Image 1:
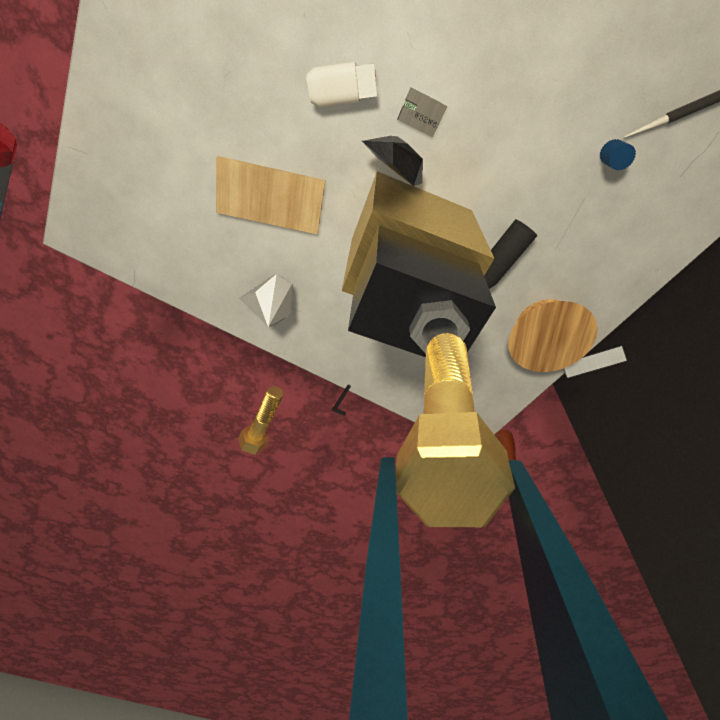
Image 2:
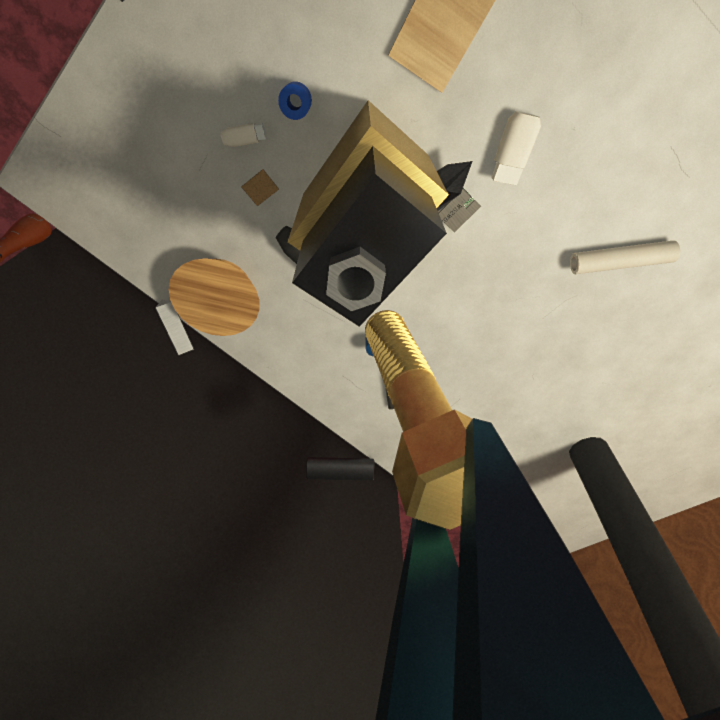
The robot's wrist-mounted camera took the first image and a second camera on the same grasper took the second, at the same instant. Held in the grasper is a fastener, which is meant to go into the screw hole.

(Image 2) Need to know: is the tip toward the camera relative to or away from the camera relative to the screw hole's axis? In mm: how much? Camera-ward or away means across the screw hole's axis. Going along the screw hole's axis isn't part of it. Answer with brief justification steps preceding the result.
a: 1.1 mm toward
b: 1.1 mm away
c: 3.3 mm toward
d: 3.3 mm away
Image 2: tip at (384, 327), screw hole at (355, 284)
Image 1: tip at (446, 350), screw hole at (439, 332)
Let g be the gap along the axis, d the offset away from image 2's camera, and s the offset to the right in image 2
s ≈ 13.9 mm
In image 2 it looks 20.2 mm out along the axis: 0.47 g + 0.88 d - 0.05 s = 20.2
In image 1 it looks 9.2 mm out along the axis: 0.55 g - 0.09 d - 0.83 s = 9.2
Solving: g = 38.2 mm, d = 3.3 mm
Answer: d
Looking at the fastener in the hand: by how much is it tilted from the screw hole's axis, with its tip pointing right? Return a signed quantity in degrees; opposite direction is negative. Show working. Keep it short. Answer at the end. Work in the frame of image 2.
Tip at (384, 327)
50 mm back along its center line: (414, 392)
If it were straight, that would be at (389, 398)
The difference has a component of 24.8 px right
At about 2.57 px/mm, that's 24.8 / 2.57 = 9.6 mm
Its rear end leans asin(9.6 / 50) = 11° that way, so its tip points left
Answer: -11
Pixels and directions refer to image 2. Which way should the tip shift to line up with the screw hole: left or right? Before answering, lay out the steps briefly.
Tip at (384, 327), screw hole at (355, 284)
Gap along the axis ≈ 38.1 mm
Pushed straight in, it lands at (381, 288)
Its miss has a component of 25.4 px right
Scale that way ≈ 1.82 px/mm
Offset = 25.4 / 1.82 = 14.0 mm
Answer: Left
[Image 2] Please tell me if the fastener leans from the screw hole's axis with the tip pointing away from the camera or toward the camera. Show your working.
Tip at (384, 327)
50 mm back along its center line: (414, 392)
If it were straight, that would be at (389, 398)
The difference has a component of 3.2 px toward the camera
At about 1.89 px/mm, that's 3.2 / 1.89 = 1.7 mm
Its rear end leans asin(1.7 / 50) = 2° that way, so its tip points away from the camera
Answer: Away
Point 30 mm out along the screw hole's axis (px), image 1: (444, 363)
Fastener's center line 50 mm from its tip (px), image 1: (448, 404)
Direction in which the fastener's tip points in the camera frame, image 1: [0.14, -0.44, 0.89]
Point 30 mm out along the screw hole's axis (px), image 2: (355, 313)
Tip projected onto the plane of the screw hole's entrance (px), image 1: (439, 311)
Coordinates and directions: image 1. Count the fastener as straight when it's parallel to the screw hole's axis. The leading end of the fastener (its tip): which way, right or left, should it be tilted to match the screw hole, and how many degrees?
Left, 3°
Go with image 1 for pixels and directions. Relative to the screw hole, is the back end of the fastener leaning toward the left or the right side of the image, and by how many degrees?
Toward the left side, 3 degrees
